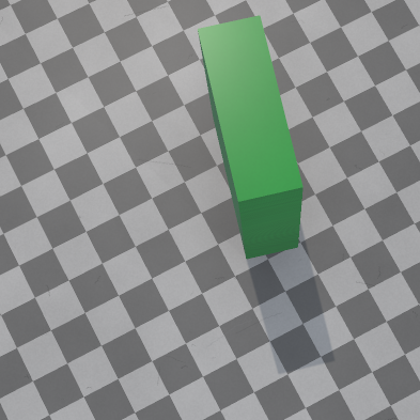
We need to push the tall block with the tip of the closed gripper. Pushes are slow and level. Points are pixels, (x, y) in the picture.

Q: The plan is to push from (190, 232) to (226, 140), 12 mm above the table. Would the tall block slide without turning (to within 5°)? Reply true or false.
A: false
